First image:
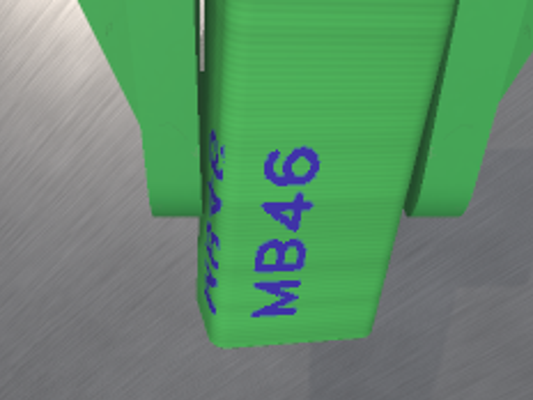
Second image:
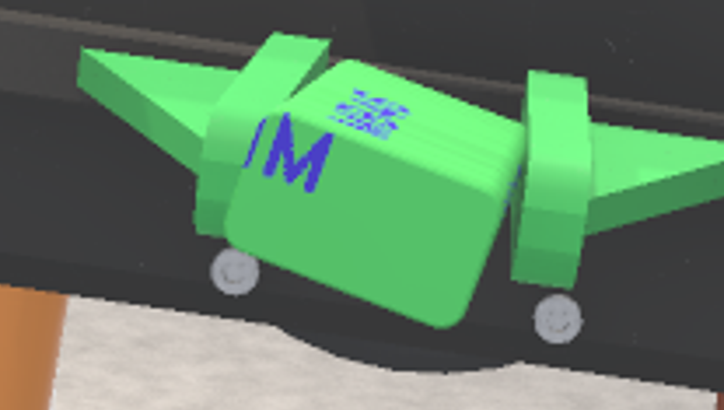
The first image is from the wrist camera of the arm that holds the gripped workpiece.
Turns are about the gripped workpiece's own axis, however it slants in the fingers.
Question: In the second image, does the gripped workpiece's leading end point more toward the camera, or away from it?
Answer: toward
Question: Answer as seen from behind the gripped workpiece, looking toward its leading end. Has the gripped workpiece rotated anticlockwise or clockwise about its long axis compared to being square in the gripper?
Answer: anticlockwise
